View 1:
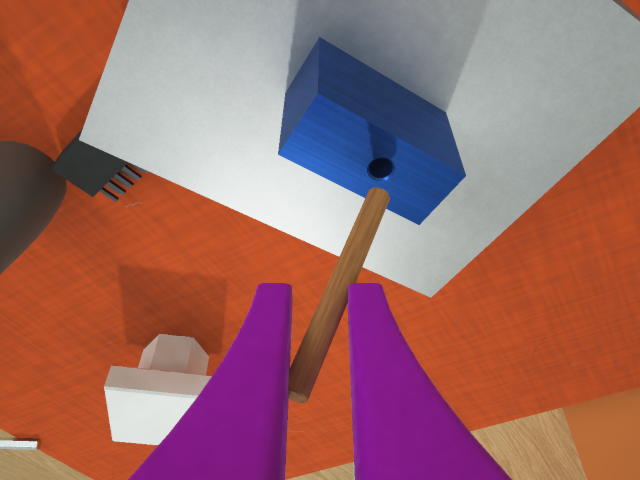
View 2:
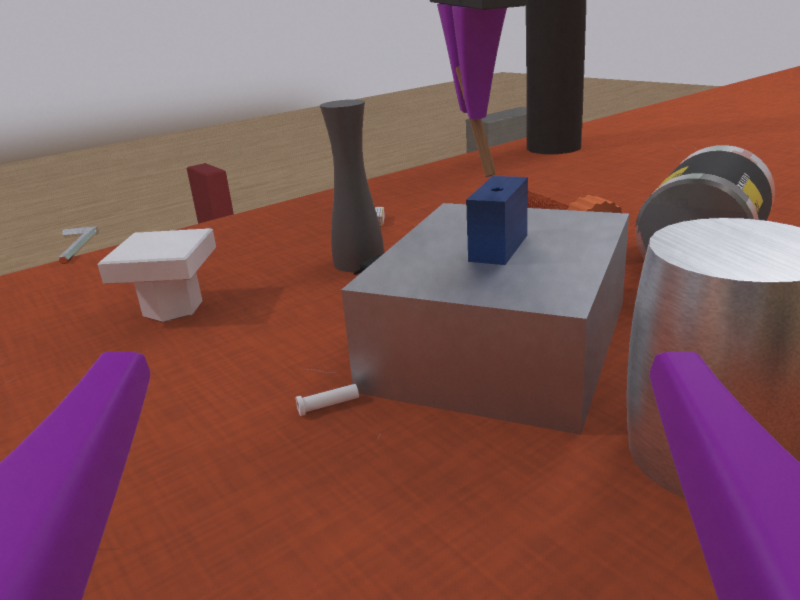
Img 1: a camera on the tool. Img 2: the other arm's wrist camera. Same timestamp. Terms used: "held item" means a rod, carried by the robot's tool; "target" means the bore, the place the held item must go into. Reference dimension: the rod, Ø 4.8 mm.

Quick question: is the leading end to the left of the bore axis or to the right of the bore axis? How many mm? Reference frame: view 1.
Left, 1 mm
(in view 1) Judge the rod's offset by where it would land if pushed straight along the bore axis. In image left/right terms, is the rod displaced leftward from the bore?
Yes
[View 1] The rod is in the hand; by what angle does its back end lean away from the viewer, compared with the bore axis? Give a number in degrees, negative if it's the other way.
+6.9
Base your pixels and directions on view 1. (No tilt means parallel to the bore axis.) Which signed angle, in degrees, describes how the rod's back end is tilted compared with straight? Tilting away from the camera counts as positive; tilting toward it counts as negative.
+6.9°
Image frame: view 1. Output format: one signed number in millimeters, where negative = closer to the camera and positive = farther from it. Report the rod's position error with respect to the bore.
2
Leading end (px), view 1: x=379, y=194
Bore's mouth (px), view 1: x=381, y=169
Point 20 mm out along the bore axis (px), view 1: x=388, y=229
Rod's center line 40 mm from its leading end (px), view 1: x=310, y=357
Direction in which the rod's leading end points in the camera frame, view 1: [0.36, -0.74, 0.57]
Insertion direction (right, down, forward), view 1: [0.01, -0.67, 0.74]
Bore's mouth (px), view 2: x=496, y=189
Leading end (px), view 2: x=491, y=175
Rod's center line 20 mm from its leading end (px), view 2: x=478, y=130
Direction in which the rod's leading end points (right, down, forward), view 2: [0.28, 0.96, 0.09]
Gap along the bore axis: 6 mm
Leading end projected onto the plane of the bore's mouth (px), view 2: x=491, y=189
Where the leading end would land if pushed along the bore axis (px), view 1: x=377, y=178
